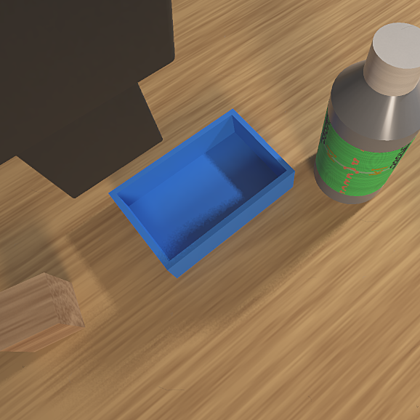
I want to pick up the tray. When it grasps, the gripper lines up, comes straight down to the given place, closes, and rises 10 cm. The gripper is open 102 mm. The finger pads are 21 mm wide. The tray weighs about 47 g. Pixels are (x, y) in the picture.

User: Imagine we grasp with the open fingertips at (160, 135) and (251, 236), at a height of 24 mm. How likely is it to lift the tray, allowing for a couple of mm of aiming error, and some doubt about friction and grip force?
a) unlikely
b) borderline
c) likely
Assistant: b
